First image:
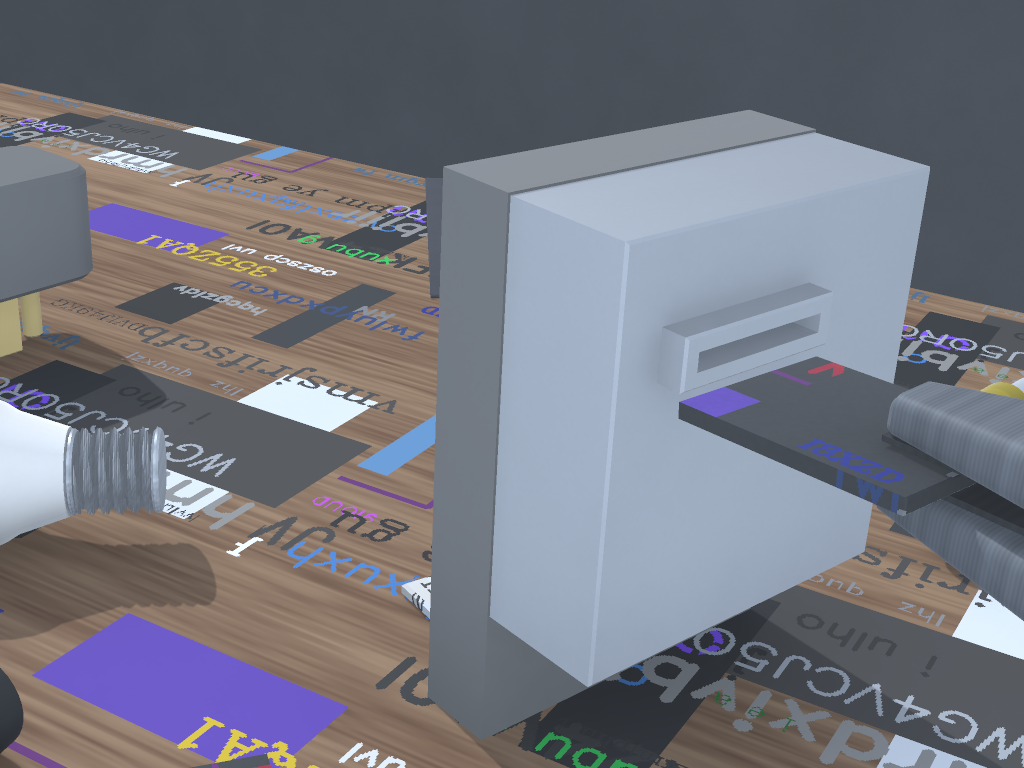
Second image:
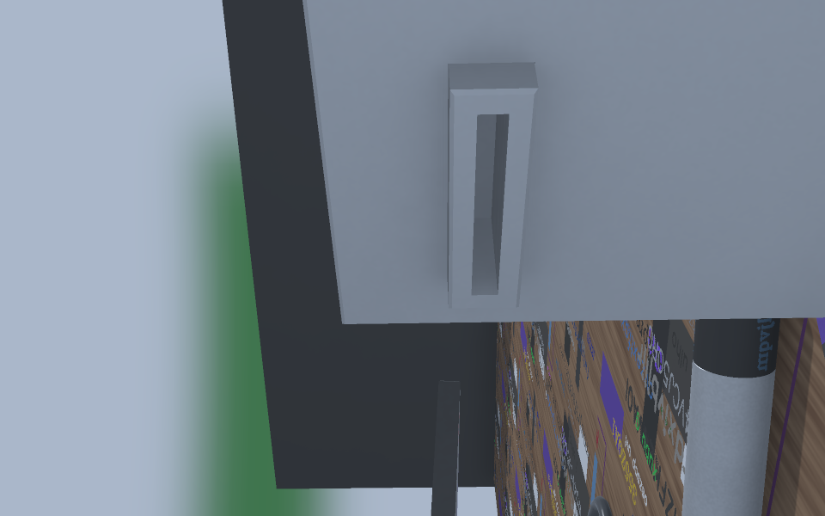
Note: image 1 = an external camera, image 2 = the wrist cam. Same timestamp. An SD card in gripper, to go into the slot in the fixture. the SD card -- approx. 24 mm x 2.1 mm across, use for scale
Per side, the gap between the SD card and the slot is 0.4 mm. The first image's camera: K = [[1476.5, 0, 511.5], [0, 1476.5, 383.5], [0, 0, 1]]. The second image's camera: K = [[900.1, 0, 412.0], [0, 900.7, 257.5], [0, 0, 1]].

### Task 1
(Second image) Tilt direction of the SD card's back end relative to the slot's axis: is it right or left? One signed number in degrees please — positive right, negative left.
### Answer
-4

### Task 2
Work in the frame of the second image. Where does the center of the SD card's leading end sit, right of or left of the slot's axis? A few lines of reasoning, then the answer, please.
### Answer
Leading end at (449, 446), slot at (488, 213)
Gap along the axis ≈ 14.9 mm
Pushed straight in, it lands at (445, 338)
Its miss has a component of 49.1 px left
Scale that way ≈ 9.04 px/mm
Offset = 49.1 / 9.04 = 5.4 mm
So: Left

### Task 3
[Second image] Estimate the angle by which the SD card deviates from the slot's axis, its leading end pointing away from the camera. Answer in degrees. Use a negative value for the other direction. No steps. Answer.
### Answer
-1

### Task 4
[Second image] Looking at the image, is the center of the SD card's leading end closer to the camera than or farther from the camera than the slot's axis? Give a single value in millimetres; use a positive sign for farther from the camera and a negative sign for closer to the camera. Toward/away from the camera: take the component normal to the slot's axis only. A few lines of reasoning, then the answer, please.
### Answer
The second image: leading end at (449, 446), slot at (488, 213)
The first image: leading end at (748, 385), slot at (761, 342)
Let g be the gap along the axis, d the offset away from the second image's camera, and s the offset to the right in the second image
s ≈ -5.4 mm
In the second image it looks 24.4 mm out along the axis: 0.68 g + 0.74 d + 0.03 s = 24.4
In the first image it looks 0.8 mm out along the axis: 0.82 g - 0.5 d + 0.29 s = 0.8
Solving: g = 14.8 mm, d = 19.6 mm
So: 19.6
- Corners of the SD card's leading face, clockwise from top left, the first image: (677, 401), (815, 355), (813, 371), (677, 418)
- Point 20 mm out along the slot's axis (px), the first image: (880, 393)
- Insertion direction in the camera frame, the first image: [-0.64, -0.35, 0.68]
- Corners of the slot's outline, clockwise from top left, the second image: (477, 114), (509, 114), (497, 294), (471, 295)
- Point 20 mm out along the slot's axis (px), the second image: (501, 368)
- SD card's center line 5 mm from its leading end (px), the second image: (447, 488)
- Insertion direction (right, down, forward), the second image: [0.00, -0.71, 0.70]
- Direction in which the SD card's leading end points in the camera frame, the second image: [0.07, -0.72, 0.69]
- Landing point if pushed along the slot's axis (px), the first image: (660, 344)

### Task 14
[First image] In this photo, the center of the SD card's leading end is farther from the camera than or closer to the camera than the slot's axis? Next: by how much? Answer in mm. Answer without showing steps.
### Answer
19.7 mm closer

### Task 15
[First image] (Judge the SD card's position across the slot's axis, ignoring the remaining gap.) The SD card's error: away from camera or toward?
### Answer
Toward the camera.

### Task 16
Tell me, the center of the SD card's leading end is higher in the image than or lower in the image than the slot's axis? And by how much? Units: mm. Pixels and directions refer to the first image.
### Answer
5.7 mm lower

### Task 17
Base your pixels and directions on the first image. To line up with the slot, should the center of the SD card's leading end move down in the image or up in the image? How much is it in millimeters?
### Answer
5.7 mm up
